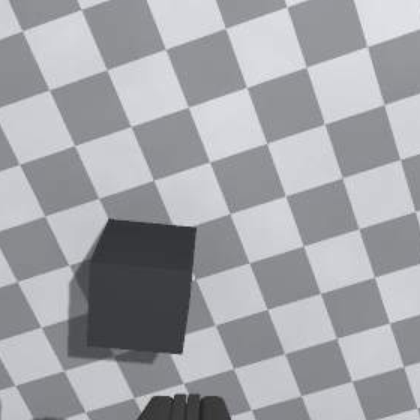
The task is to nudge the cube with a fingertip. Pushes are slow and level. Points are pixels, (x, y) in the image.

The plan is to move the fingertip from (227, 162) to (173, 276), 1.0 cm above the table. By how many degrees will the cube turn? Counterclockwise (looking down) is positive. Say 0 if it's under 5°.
-22

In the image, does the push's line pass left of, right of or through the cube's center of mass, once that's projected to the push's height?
Right of it

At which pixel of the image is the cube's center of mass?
(144, 284)

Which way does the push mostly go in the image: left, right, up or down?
down
